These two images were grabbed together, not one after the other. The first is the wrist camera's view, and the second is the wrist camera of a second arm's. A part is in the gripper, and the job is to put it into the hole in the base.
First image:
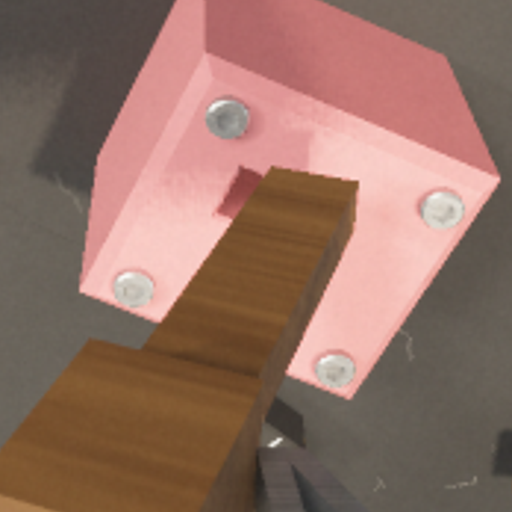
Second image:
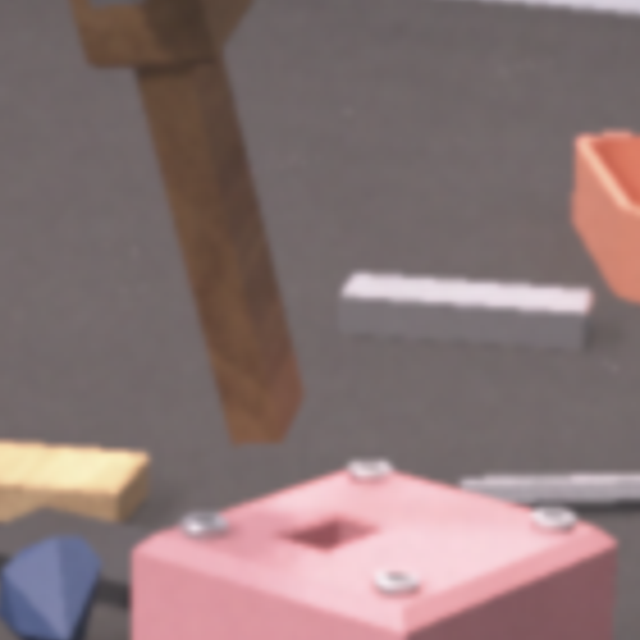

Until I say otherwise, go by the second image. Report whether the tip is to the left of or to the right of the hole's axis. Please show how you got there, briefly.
Tip at (268, 420), hole at (332, 531)
Gap along the axis ≈ 11.1 mm
Pushed straight in, it lands at (267, 513)
Its miss has a component of 65.7 px to the left
Scale that way ≈ 8.92 px/mm
Offset = 65.7 / 8.92 = 7.4 mm
Answer: Left
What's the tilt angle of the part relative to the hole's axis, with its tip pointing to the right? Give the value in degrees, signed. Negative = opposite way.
12
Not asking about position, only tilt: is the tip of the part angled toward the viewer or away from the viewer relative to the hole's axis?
Away
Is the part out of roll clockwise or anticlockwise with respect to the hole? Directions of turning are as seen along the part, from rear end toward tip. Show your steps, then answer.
Across its tip, its midline runs from (243, 420) to (293, 419)
Matched to the hole, that would run from (248, 414) to (288, 425)
So it's rolled about 24° anticlockwise
Answer: Anticlockwise
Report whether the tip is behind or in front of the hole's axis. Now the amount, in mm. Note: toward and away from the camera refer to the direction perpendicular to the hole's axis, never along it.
Behind, 5.9 mm
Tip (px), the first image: (312, 198)
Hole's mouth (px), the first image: (270, 209)
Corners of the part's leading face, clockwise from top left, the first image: (271, 165), (359, 181), (354, 230), (268, 214)
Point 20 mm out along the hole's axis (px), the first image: (281, 311)
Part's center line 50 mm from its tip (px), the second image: (166, 10)
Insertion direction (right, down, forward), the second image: [-0.07, 0.95, 0.31]
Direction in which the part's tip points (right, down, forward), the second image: [0.11, 0.81, 0.58]
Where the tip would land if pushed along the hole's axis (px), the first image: (304, 148)
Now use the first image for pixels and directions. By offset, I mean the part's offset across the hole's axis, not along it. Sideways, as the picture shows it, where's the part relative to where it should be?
Too far right
